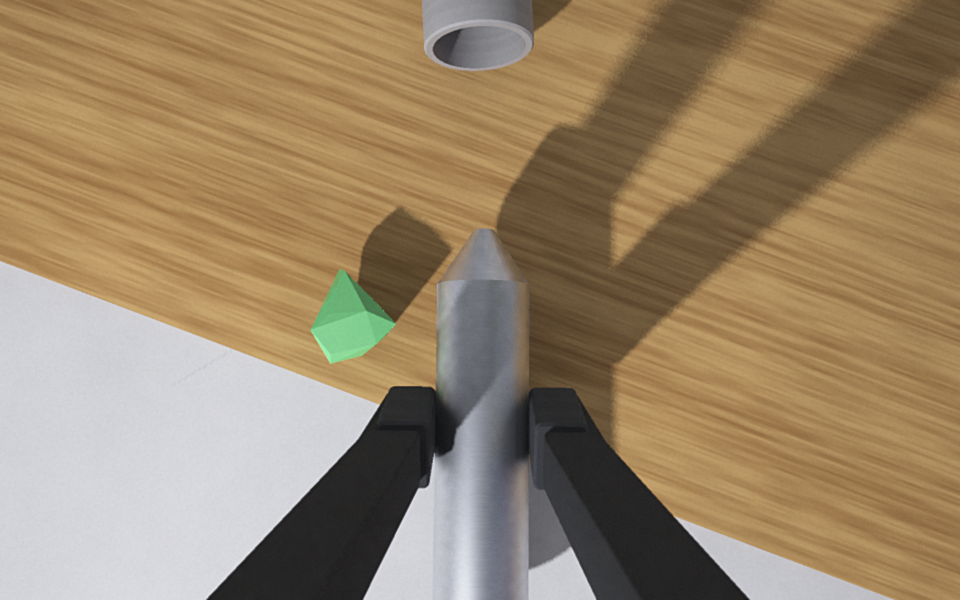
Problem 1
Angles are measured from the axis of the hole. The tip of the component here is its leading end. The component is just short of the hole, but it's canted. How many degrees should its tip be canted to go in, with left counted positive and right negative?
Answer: +3°
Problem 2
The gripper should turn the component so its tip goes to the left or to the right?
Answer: So the tip goes to the left.
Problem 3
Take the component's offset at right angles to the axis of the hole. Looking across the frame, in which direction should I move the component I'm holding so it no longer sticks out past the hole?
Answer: To the right.
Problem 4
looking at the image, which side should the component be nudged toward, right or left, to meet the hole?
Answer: right
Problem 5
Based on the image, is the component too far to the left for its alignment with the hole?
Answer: Yes
